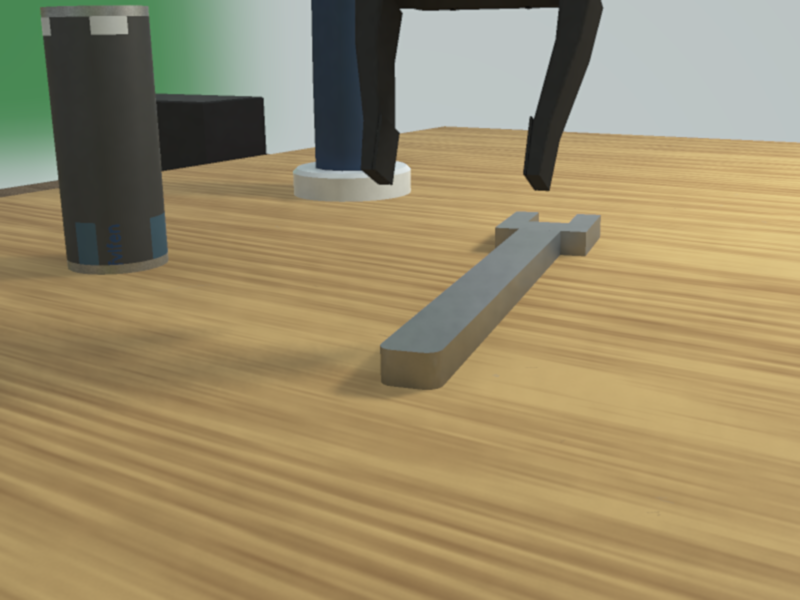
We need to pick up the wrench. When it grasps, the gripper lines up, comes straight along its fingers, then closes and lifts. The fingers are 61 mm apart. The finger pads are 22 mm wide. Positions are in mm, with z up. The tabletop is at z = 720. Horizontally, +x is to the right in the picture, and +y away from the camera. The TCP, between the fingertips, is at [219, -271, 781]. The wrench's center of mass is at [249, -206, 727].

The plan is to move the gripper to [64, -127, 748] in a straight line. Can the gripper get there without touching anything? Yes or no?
No
